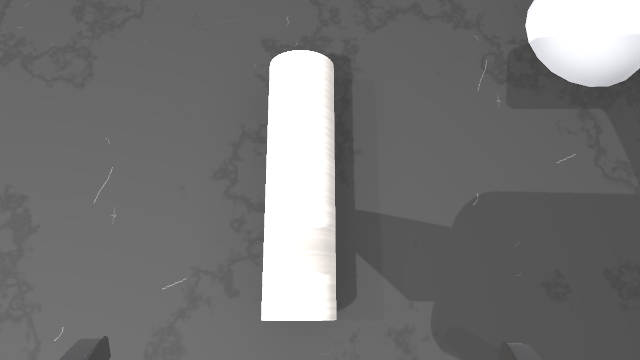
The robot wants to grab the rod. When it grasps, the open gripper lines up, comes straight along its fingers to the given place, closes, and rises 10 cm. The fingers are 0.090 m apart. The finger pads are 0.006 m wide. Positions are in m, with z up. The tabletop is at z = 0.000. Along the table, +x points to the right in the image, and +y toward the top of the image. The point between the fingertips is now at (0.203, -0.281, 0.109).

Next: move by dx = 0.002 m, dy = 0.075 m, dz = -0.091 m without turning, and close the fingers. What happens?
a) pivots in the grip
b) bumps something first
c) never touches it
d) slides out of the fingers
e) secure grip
e

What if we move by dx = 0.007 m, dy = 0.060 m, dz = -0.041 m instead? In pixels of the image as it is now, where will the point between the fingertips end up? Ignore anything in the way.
(327, 159)

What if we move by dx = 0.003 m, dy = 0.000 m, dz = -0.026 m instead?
(315, 340)

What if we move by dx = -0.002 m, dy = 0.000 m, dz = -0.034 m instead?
(299, 338)

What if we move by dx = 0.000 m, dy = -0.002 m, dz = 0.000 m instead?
(305, 359)
